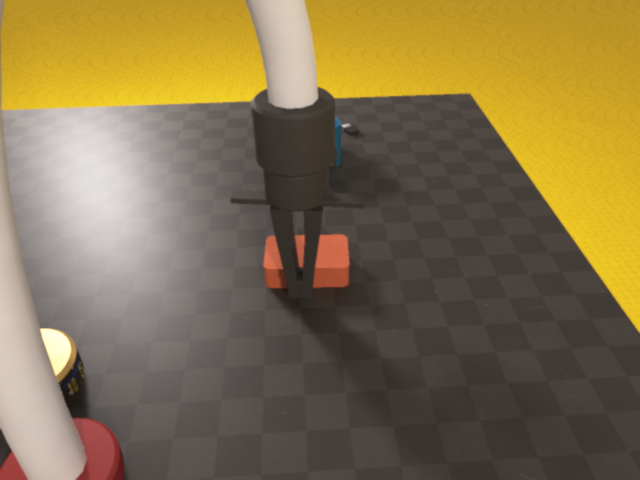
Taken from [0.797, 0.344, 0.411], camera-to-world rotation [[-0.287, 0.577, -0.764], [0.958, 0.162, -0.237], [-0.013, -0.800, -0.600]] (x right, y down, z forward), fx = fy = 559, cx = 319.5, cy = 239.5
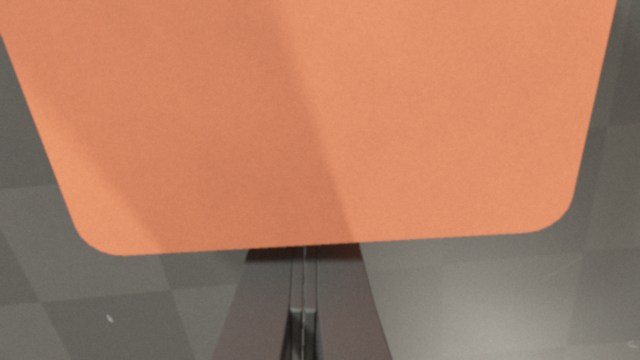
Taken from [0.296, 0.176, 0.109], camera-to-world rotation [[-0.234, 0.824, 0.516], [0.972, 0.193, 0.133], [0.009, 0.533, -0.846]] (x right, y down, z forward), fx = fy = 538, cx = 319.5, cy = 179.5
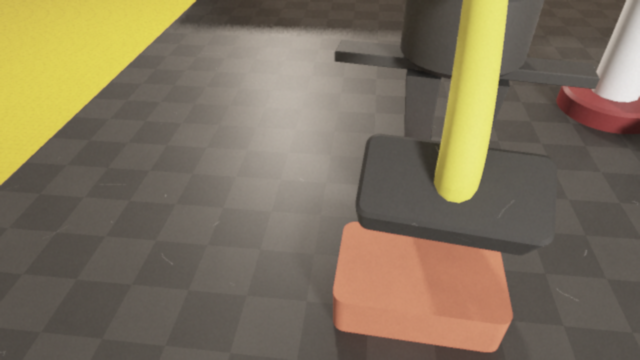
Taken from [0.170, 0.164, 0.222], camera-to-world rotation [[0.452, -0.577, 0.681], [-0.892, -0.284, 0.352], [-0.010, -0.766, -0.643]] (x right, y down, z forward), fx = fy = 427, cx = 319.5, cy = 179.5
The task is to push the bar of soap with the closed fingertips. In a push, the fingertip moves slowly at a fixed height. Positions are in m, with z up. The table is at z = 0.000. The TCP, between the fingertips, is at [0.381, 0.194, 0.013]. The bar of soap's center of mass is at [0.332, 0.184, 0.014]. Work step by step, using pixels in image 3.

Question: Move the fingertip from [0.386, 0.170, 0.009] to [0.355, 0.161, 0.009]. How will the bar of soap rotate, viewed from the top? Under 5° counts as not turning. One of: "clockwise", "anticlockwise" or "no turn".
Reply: Center of mass: [416, 282]
Path: [460, 234] to [464, 272]
Looking along the push, its line passes 0.029 m left of the center of mass.
Pushing on the left turns it clockwise.
Answer: clockwise
